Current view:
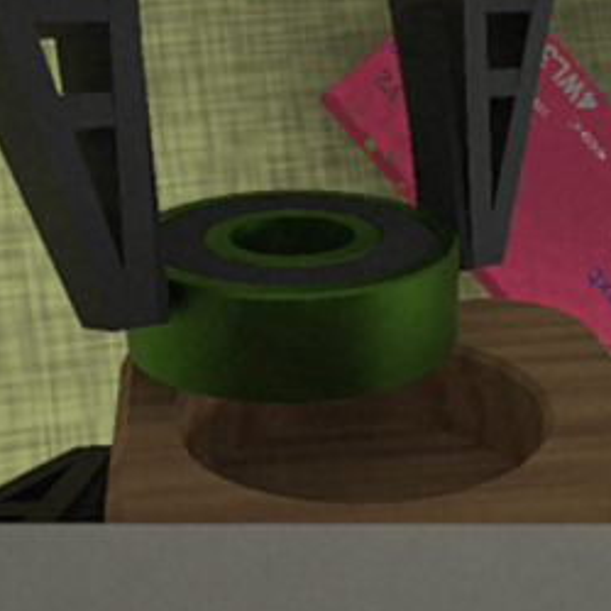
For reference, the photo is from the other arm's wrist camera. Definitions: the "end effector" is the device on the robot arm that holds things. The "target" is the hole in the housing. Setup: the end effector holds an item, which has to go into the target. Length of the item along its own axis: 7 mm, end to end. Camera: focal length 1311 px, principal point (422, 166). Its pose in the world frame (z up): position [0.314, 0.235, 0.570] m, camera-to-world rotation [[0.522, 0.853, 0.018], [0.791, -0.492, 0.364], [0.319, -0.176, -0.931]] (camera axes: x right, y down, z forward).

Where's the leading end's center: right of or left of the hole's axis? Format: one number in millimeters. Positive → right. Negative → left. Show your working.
Leading end at (293, 331), hole at (363, 406)
Gap along the axis ≈ 2.4 mm
Pushed straight in, it lands at (294, 362)
Its miss has a component of 68.6 px left
Scale that way ≈ 14.28 px/mm
Offset = 68.6 / 14.28 = 4.8 mm
So: -4.8

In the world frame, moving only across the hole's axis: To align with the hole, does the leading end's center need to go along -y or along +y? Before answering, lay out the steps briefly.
Move right ≈ 4.8 mm, along [0.52, 0.82, 0.25]
Move farther from the camera ≈ -7.5 mm, along [-0.25, 0.42, -0.87]
y: 4.8 × 0.82 + -7.5 × 0.42 = 0.8 mm
So: +y

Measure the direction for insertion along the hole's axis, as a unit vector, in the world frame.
[0.82, -0.39, -0.42]

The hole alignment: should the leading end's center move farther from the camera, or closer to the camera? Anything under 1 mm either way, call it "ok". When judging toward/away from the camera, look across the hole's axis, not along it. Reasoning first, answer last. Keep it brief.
Leading end at (293, 331), hole at (363, 406)
Gap along the axis ≈ 2.4 mm
Pushed straight in, it lands at (294, 362)
Its miss has a component of 45.1 px farther from the camera
Scale that way ≈ 6.05 px/mm
Offset = 45.1 / 6.05 = 7.5 mm
So: Closer

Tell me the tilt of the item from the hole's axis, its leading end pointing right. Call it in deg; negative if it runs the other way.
0

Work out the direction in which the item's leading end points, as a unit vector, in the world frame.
[0.82, -0.39, -0.42]

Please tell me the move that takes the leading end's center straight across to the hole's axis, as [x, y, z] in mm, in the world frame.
[4.3, 0.8, 7.7]
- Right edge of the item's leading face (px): (456, 329)
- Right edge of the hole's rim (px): (542, 403)
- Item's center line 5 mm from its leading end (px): (293, 266)
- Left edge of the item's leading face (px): (128, 333)
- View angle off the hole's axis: 64°
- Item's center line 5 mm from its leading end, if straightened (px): (293, 266)
